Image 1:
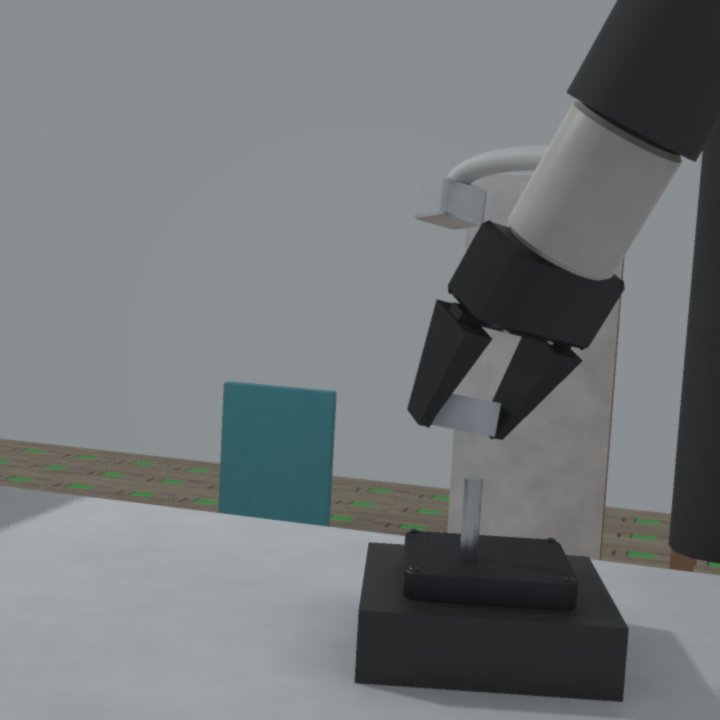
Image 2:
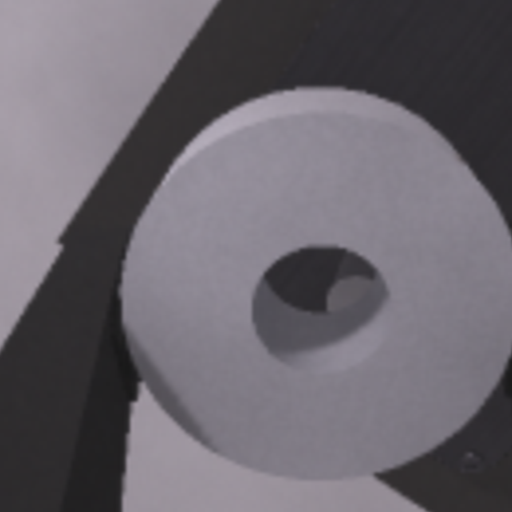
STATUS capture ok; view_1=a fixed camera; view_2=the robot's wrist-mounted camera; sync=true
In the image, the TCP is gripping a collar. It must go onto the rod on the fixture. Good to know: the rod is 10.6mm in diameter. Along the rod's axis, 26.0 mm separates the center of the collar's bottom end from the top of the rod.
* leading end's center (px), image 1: [454, 428]
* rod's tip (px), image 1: [473, 478]
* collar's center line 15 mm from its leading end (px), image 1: [459, 403]
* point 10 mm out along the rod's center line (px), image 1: [474, 461]
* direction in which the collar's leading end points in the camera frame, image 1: [-0.19, 0.98, -0.03]
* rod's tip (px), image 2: [357, 304]
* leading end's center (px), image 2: [319, 257]
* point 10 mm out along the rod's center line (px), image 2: [348, 329]
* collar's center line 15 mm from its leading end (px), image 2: [321, 296]
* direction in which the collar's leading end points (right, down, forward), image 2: [-0.01, -0.09, 1.00]
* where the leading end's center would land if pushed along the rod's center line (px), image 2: [346, 203]
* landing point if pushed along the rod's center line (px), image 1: [451, 472]
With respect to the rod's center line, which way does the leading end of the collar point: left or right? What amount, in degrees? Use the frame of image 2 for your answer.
left, 9 deg
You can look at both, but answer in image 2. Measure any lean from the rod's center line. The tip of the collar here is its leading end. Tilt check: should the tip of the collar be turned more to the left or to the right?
right
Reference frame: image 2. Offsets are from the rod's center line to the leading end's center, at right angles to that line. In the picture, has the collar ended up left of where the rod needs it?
Yes
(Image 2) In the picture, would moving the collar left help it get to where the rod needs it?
No
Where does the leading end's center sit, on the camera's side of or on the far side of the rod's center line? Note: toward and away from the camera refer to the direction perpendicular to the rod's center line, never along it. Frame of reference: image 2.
camera's side
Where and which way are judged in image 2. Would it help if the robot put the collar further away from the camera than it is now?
Yes
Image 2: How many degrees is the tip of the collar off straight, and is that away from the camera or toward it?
5°, away from the camera
